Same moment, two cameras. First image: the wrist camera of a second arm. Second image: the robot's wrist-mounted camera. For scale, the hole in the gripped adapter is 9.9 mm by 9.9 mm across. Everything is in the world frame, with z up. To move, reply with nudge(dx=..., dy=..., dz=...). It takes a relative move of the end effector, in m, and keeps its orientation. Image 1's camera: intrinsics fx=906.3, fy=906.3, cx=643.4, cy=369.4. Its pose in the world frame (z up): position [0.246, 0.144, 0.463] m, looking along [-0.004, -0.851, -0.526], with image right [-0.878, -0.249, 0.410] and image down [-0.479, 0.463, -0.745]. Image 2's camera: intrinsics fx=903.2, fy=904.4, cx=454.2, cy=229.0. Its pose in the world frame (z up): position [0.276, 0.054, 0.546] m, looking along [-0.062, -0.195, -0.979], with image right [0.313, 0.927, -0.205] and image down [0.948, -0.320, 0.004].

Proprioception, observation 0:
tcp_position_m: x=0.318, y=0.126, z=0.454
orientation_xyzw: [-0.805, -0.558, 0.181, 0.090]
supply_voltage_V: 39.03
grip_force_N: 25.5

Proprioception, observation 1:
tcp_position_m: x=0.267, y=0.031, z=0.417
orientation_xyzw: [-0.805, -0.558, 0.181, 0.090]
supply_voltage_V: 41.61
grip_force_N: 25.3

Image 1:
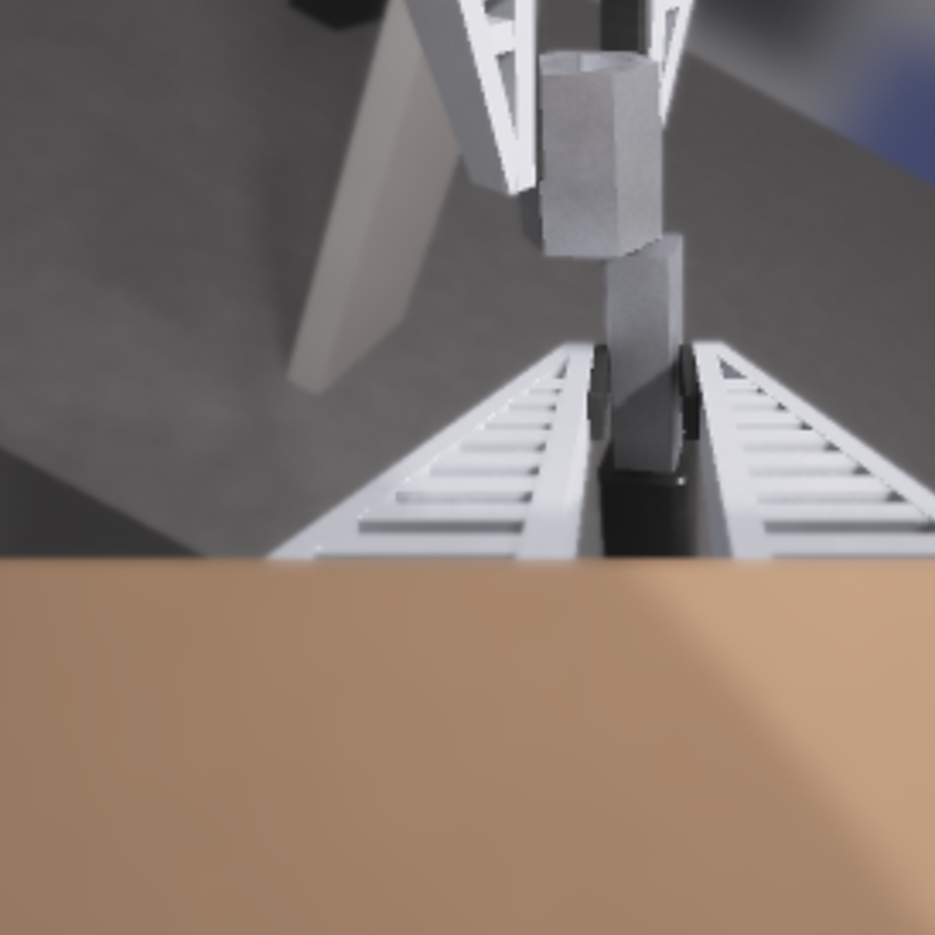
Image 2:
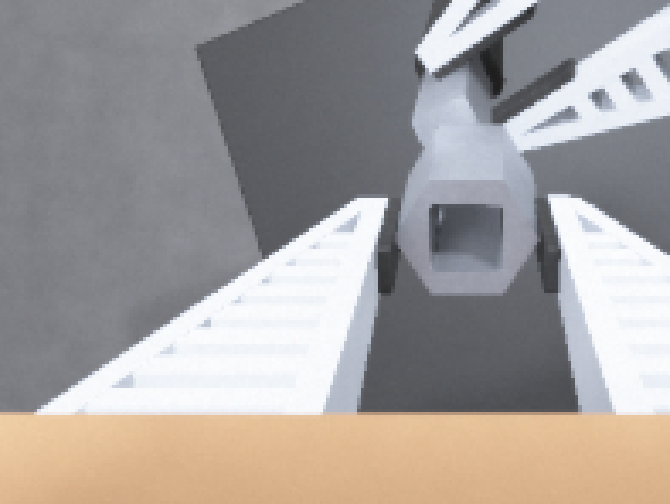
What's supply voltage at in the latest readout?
41.61 V

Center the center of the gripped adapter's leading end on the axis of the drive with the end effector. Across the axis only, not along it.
nudge(dx=-0.006, dy=-0.001, dz=0.003)

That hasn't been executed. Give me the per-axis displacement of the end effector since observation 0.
x=-0.051, y=-0.095, z=-0.037
